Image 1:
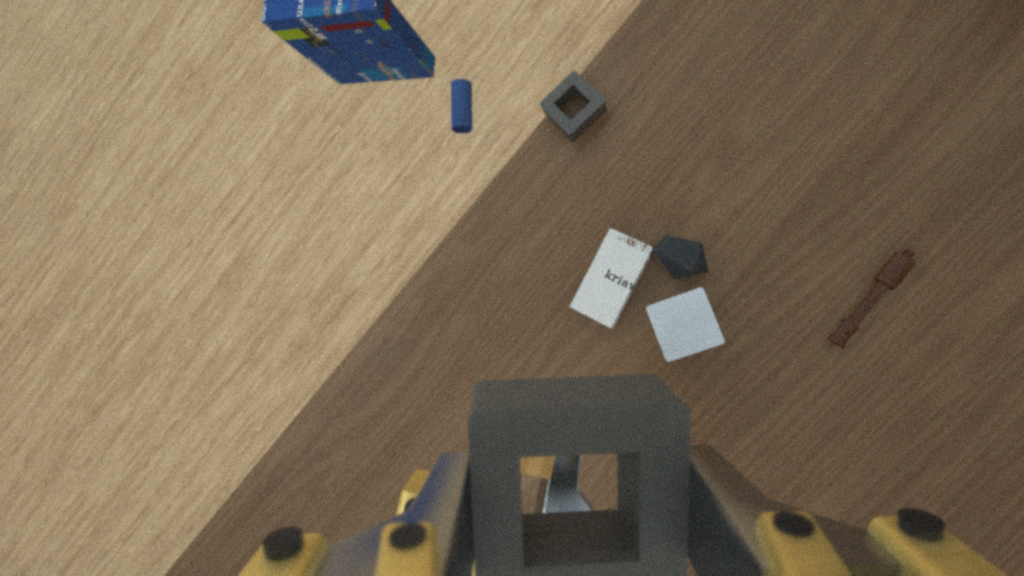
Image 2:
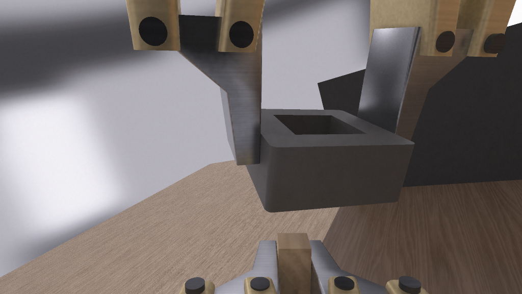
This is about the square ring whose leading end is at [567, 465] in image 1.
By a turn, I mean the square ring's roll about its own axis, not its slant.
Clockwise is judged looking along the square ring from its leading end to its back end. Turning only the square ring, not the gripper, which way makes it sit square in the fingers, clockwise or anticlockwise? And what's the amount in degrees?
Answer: clockwise, 0.4 deg
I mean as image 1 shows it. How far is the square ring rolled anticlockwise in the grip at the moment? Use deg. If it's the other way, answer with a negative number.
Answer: -0.4
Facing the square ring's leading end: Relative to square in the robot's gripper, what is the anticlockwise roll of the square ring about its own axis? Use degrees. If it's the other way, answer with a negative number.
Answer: +0.4
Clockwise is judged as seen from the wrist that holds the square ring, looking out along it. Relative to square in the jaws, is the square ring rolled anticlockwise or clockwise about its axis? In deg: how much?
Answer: clockwise, 0.4 deg
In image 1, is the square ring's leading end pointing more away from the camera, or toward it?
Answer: away
